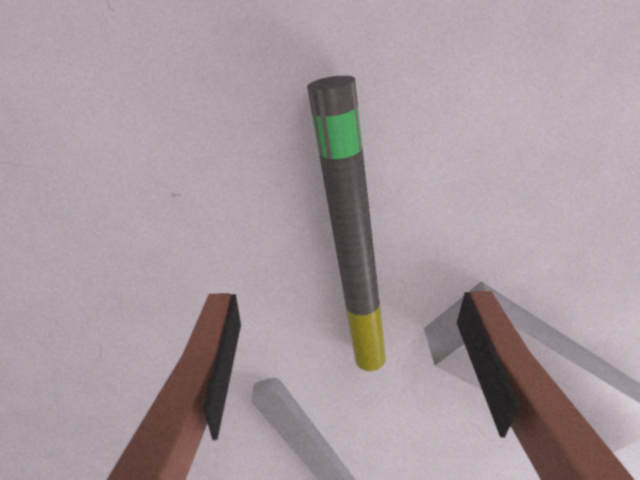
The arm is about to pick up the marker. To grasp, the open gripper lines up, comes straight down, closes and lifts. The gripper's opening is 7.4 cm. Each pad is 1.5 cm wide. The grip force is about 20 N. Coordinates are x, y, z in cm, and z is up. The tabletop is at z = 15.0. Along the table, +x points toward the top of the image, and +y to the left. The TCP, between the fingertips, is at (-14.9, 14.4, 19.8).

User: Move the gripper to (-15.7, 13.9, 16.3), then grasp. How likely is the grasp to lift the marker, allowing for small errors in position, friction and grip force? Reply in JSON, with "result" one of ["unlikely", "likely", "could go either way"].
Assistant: {"result": "unlikely"}

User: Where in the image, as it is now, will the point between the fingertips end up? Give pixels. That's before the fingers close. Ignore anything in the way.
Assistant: (355, 262)
